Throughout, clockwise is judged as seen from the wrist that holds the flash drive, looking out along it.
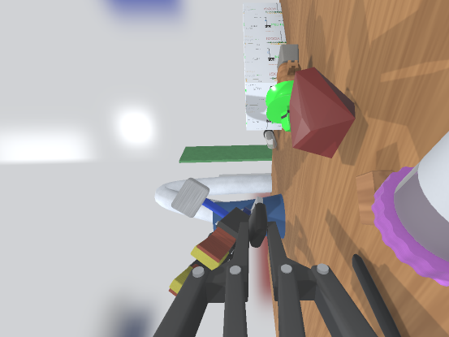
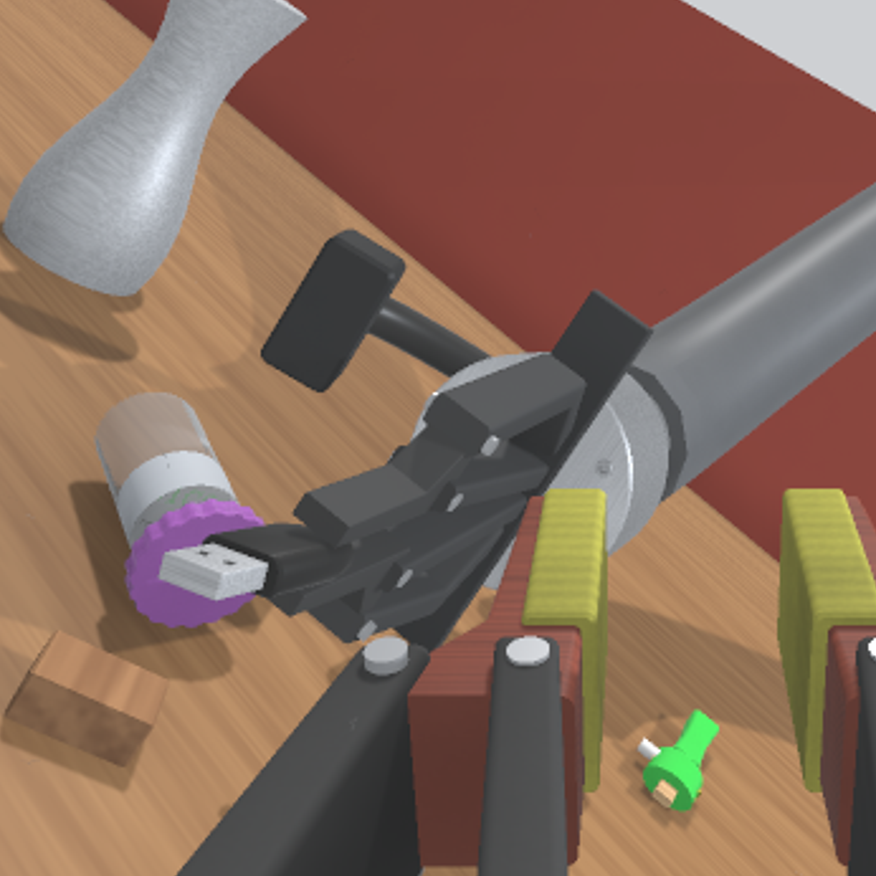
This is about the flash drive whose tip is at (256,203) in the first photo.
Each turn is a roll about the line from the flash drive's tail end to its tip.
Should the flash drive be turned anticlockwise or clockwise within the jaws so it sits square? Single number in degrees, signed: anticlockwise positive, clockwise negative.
21
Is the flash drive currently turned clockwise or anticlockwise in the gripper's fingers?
clockwise
